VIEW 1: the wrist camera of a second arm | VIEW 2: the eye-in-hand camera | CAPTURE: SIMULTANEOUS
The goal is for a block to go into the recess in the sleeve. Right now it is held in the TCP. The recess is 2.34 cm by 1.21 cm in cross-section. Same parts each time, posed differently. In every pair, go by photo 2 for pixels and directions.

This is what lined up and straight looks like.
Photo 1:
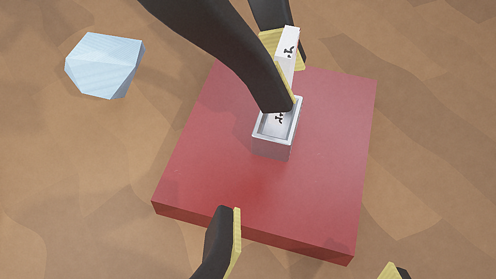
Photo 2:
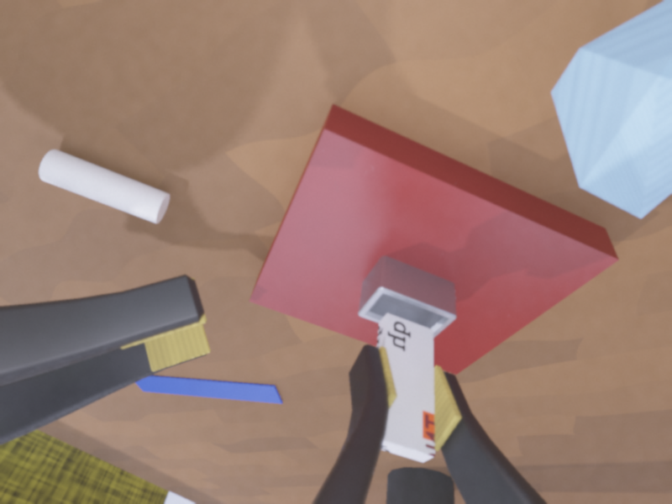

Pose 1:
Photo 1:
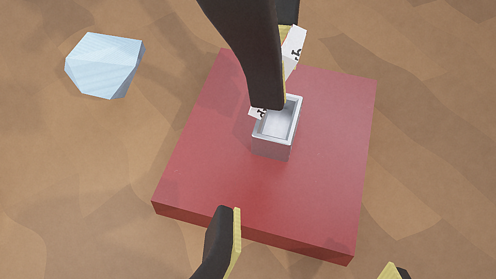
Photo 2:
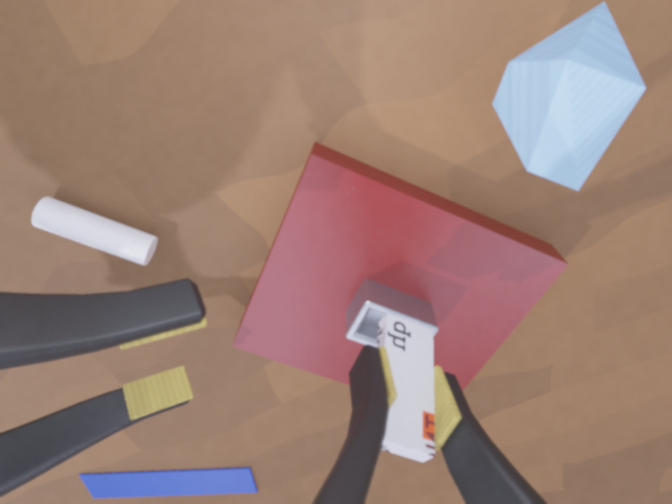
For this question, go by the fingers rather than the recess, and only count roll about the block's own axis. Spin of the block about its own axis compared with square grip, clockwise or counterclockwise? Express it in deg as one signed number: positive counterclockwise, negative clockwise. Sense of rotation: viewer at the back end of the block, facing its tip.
0

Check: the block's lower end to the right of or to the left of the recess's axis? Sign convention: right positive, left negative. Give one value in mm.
5

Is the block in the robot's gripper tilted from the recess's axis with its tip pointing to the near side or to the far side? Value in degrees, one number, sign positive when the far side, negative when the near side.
-14

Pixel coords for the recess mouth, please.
[392, 333]

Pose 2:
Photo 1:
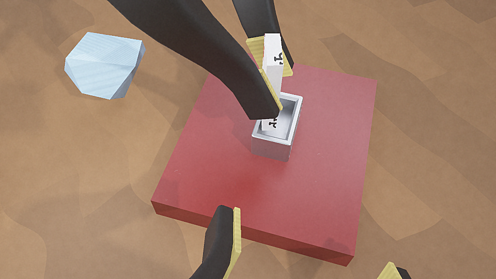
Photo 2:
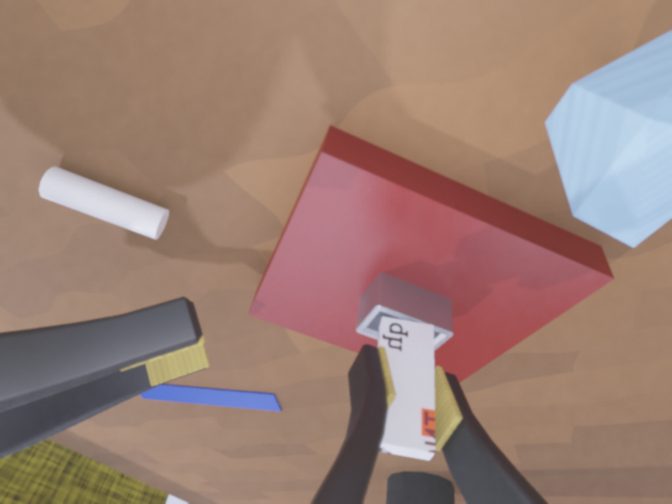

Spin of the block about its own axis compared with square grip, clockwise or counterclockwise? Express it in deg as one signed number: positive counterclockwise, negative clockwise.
17

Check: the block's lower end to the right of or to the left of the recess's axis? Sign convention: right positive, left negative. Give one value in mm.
1

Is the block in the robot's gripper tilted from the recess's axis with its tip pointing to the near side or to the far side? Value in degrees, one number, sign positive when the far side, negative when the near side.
0

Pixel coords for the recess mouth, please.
[403, 333]

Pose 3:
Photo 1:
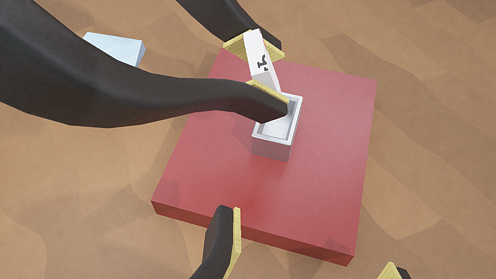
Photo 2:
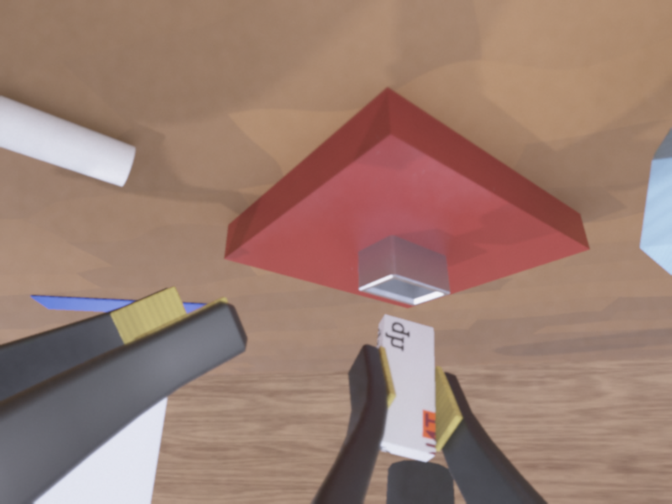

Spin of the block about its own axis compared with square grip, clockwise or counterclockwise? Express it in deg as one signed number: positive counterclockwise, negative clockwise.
7

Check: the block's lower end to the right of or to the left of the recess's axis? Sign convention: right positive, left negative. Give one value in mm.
-1

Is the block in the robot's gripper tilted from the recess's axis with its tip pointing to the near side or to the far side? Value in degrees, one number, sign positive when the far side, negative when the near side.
20

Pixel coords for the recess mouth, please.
[405, 292]

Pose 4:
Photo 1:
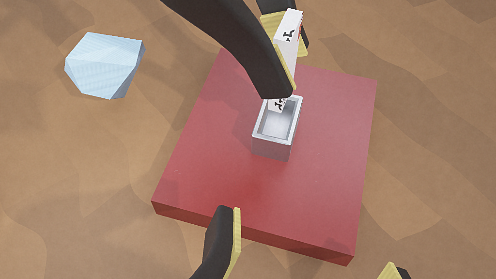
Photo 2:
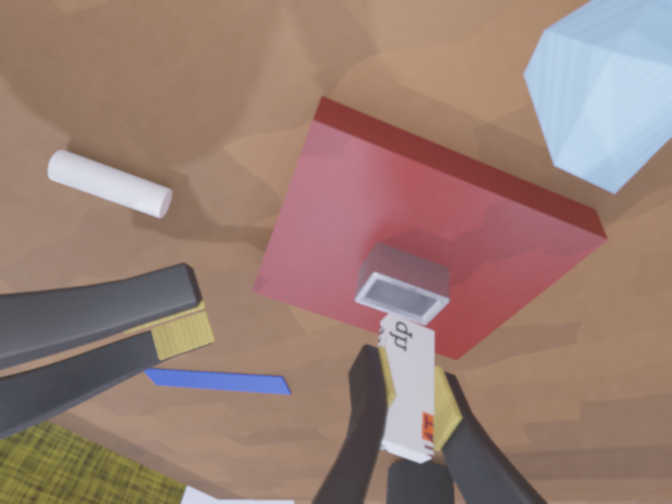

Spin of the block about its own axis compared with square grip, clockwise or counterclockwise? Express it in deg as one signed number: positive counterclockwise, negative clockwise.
-2

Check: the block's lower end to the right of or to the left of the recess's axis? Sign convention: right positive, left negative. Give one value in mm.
3

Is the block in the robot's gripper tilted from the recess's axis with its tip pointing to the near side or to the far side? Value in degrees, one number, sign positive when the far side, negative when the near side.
1

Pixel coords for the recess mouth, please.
[401, 301]

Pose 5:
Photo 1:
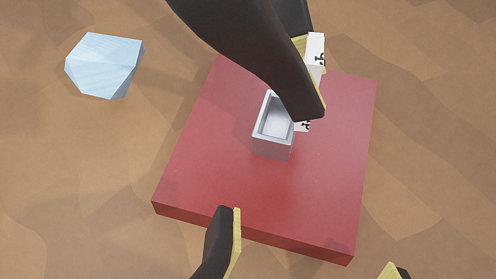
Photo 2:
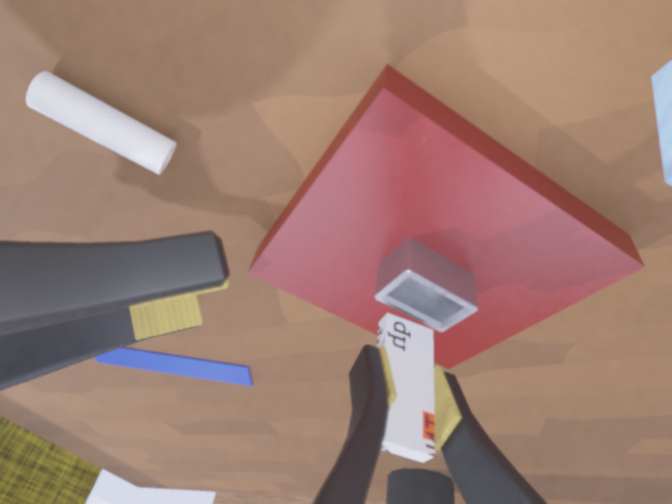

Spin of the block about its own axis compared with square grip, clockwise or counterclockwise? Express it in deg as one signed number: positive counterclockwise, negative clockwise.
0

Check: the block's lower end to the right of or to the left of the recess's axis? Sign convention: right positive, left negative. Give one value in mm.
-6

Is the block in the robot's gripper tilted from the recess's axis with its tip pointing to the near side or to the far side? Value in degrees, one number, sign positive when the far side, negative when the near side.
0

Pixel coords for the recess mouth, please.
[425, 304]
